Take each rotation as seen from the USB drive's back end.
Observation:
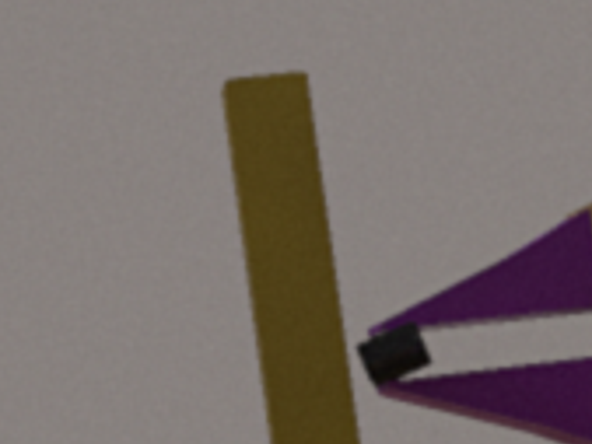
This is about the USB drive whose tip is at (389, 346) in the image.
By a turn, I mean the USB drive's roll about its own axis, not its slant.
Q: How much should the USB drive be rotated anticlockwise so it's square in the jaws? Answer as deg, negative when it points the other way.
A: 15
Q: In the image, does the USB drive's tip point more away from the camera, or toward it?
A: toward
